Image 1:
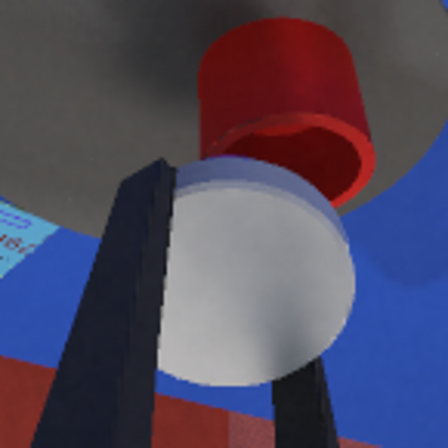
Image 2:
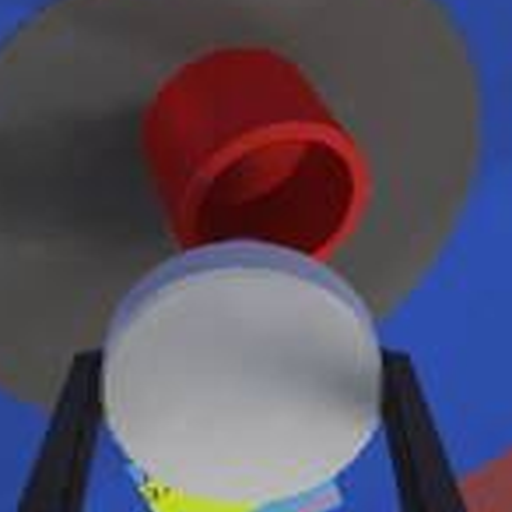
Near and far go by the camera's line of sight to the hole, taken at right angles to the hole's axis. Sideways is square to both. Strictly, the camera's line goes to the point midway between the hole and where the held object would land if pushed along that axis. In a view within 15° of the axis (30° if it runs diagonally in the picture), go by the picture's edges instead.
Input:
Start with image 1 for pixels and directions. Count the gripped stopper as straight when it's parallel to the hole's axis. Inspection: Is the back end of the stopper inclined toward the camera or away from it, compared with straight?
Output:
The back end is inclined 21.1° toward the camera.

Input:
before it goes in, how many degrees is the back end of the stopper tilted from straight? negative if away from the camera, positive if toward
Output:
+21.1°

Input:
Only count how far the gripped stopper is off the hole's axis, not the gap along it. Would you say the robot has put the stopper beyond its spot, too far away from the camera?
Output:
No

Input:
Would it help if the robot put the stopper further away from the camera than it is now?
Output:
Yes

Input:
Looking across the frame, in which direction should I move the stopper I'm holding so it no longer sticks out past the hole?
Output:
To the right.

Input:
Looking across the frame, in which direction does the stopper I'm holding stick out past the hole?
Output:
To the left.

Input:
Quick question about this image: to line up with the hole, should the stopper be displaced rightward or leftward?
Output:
It should be displaced rightward.
